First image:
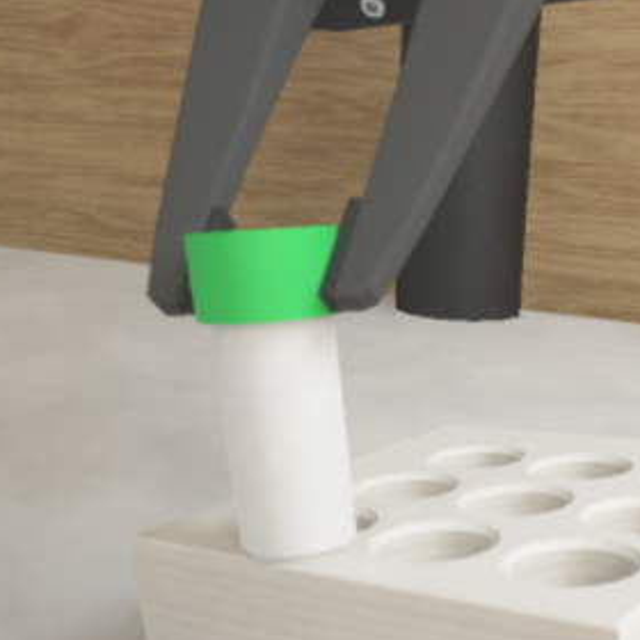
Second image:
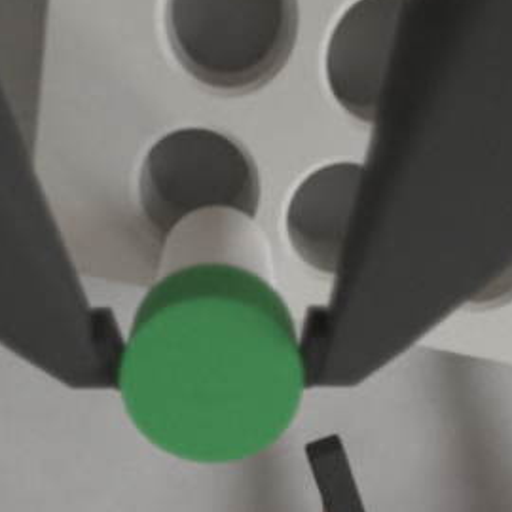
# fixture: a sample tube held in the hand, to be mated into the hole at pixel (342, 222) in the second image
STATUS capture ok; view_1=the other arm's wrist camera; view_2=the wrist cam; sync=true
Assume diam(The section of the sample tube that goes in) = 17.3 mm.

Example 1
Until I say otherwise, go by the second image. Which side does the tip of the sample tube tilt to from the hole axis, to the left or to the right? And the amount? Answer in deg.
0 degrees
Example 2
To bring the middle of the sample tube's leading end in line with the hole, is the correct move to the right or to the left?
right
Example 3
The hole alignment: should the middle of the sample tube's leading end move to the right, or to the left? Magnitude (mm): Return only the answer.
21 mm right
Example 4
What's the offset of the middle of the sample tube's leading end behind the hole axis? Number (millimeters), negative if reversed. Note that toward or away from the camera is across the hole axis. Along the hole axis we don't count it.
+2
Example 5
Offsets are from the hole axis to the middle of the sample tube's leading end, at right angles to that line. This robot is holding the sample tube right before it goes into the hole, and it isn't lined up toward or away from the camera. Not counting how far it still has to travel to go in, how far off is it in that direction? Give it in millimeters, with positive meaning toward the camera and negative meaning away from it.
-2 mm
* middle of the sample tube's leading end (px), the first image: (300, 543)
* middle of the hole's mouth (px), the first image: (434, 540)
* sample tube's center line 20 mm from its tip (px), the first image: (284, 415)
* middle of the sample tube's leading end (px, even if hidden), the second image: (217, 258)
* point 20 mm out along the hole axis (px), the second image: (359, 261)
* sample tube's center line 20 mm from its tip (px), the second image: (215, 302)
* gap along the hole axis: 0 mm
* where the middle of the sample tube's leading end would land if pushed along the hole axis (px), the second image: (217, 258)
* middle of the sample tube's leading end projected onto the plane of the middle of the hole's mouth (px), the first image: (300, 544)
